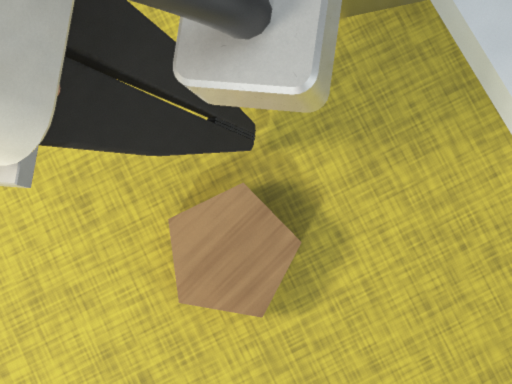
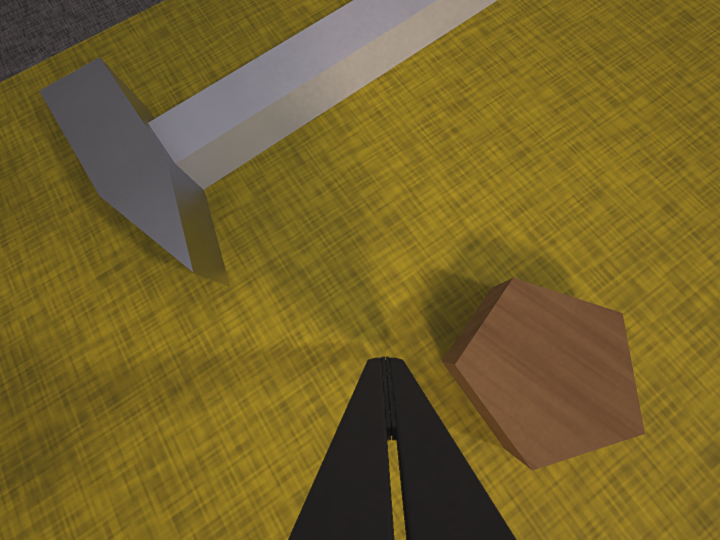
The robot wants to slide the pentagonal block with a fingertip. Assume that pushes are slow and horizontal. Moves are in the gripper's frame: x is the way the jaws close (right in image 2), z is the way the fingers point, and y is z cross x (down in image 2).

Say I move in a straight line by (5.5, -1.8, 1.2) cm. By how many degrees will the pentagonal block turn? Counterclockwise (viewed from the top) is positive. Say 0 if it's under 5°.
-42

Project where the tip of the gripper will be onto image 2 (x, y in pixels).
(526, 302)

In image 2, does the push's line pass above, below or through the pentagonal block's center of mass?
Above it

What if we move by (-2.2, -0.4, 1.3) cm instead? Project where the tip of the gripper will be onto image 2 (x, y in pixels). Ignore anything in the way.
(329, 332)
